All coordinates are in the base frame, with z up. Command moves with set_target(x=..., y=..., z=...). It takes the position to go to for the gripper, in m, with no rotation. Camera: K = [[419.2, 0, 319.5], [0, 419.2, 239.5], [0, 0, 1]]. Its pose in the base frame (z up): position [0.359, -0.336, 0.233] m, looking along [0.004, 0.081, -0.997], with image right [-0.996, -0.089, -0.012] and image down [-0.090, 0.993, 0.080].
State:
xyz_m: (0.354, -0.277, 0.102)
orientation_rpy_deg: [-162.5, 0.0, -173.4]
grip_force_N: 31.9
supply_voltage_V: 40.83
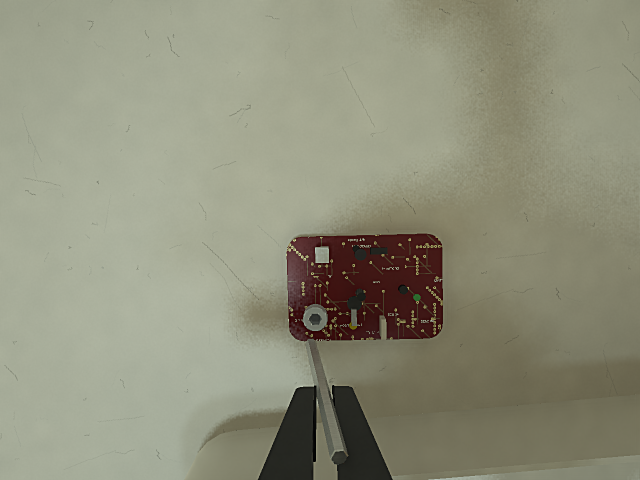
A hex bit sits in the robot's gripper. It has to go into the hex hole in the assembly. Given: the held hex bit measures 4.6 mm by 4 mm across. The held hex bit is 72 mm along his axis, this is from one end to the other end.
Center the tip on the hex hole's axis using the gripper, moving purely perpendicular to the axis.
set_target(x=0.353, y=-0.285, z=0.102)
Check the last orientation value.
[-162.5, 0.0, -173.4]
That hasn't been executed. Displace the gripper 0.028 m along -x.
set_target(x=0.326, y=-0.277, z=0.102)
